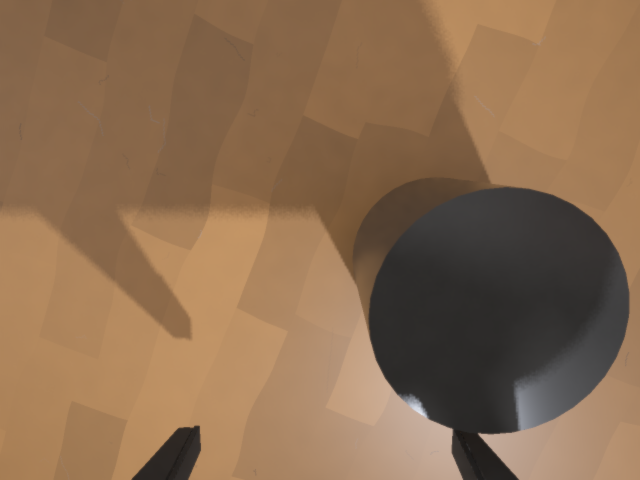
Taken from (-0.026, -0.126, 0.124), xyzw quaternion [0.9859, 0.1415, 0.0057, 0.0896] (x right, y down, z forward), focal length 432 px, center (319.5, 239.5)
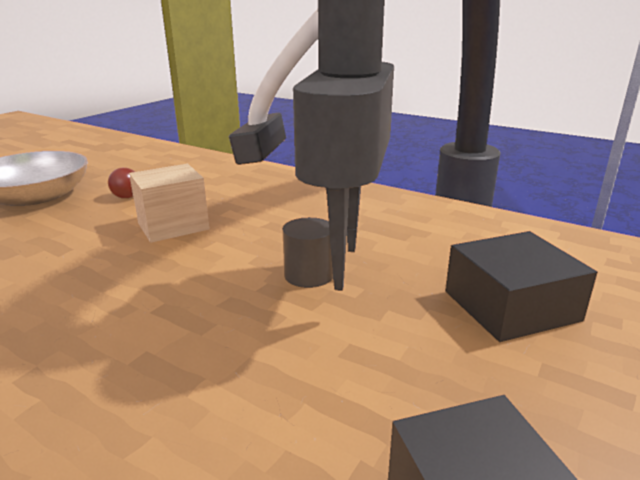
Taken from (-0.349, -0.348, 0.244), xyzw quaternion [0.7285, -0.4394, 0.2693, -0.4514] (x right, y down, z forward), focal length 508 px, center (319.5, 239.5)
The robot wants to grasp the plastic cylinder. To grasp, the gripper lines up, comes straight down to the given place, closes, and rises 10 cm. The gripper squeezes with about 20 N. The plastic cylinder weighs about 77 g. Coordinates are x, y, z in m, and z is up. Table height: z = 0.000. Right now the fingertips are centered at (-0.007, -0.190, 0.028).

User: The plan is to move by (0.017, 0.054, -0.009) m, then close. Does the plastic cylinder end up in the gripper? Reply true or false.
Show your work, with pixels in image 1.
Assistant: Open fingertips: (326, 243) and (578, 244)
Their height above the table: 0.019 m
Way in: clear.
The fingers overlap it by 0.030 m from their tips.
Width at the pads: 0.045 m
Once gripped, the pads press on it about 15° from head-on.
Weight: about 77 g
Center of mass: (457, 281), 0.008 m horizontally from the middle of where it's gripped
The pads can hold that.
Answer: true

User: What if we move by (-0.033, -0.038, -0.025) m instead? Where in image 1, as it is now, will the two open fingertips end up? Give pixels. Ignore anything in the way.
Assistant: (93, 463) and (289, 465)
